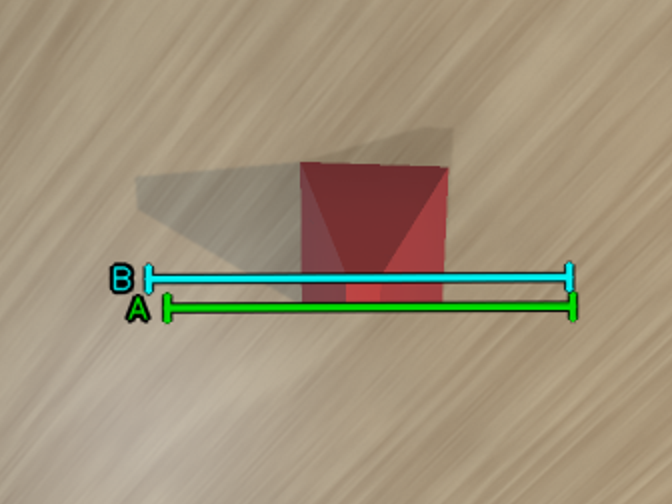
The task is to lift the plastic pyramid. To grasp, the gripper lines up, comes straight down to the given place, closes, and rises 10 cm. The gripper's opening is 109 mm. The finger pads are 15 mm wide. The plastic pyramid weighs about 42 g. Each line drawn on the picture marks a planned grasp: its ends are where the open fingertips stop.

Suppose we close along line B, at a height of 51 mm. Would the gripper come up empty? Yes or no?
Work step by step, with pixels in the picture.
Open fingertips: [148, 279] and [569, 277]
Way in: clear.
The fingers overlap it by 8 mm from their tips.
Width at the pads: 13 mm
Once gripped, the pads press on it about 15° from head-on.
Weight: about 42 g
Center of mass: [370, 252], 1 mm horizontally from the middle of where it's gripped
The pads can hold that.
Answer: No
